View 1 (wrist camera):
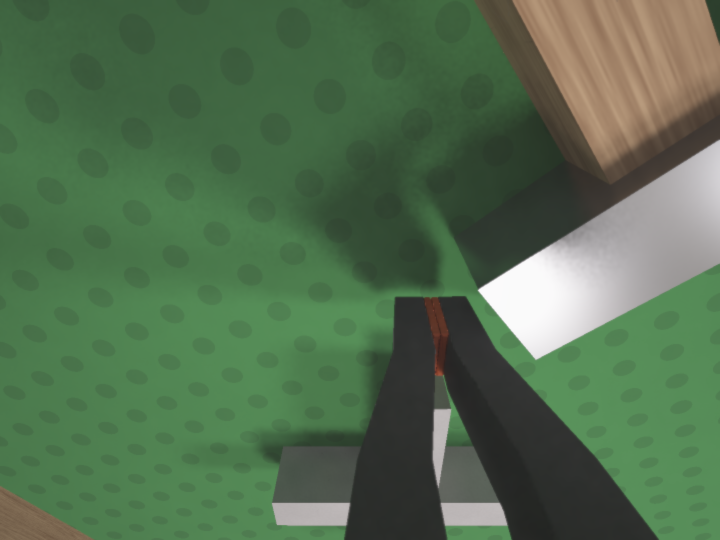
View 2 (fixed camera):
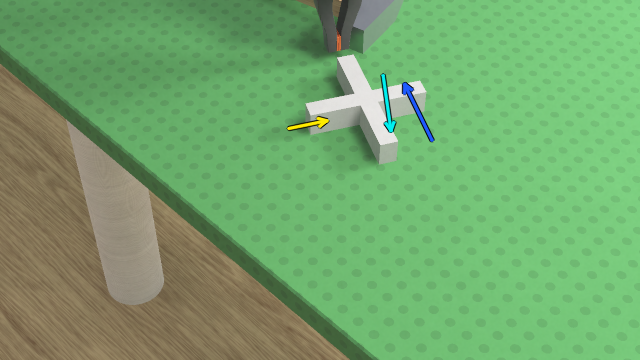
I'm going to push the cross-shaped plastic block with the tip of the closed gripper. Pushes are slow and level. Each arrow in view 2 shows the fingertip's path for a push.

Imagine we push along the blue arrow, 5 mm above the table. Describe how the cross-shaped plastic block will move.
It slides, and turns counterclockwise by about 35° (seen from above).
